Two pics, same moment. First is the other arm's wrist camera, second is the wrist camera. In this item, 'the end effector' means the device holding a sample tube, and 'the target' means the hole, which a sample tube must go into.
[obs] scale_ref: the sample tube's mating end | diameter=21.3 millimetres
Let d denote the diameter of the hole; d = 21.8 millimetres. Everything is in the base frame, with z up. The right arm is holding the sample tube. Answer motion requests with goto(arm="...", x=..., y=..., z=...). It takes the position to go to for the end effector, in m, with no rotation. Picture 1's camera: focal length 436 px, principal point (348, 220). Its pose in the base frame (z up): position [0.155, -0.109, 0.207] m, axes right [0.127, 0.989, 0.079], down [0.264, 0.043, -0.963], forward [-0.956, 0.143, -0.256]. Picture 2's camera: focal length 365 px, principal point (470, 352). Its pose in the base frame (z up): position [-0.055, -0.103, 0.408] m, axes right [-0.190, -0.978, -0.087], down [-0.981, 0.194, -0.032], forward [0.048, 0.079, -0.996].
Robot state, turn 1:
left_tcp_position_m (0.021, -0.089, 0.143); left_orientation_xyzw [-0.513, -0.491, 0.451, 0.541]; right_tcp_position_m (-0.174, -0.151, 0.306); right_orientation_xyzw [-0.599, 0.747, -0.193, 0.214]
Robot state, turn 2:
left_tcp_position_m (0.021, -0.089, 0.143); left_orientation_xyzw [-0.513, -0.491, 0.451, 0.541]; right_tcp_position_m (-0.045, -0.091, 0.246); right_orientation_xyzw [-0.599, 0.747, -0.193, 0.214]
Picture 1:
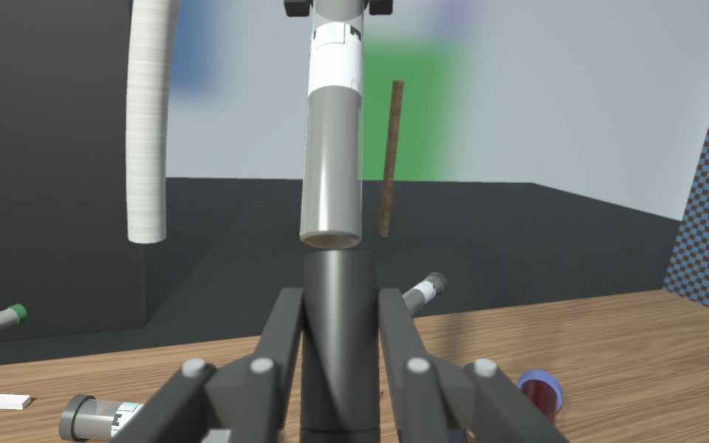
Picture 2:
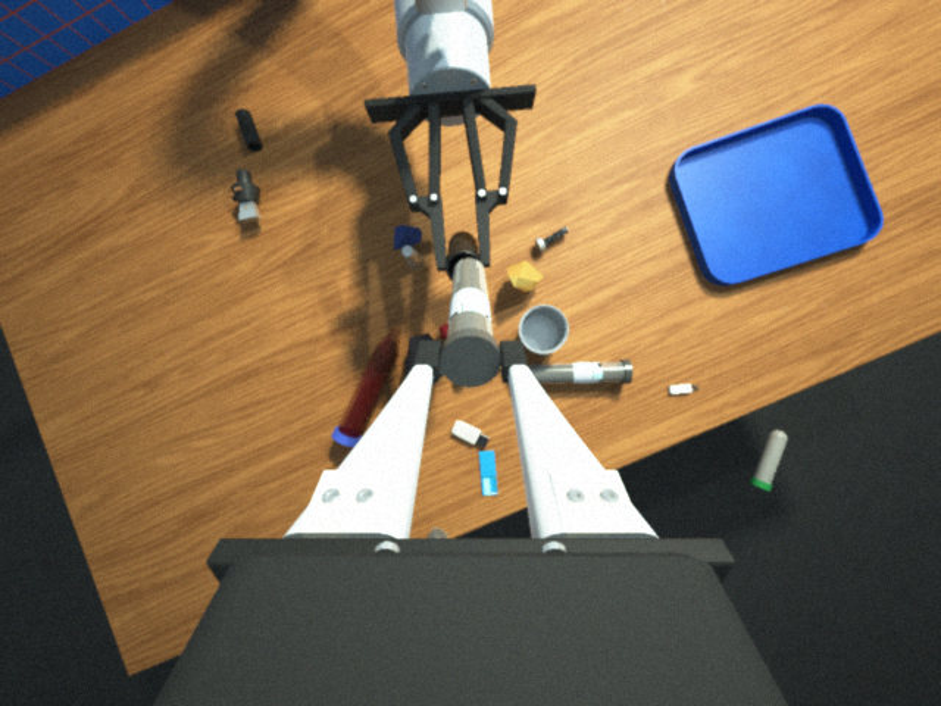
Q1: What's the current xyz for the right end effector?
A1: (-0.045, -0.091, 0.246)
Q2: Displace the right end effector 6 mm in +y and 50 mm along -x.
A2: goto(arm="right", x=-0.095, y=-0.085, z=0.246)
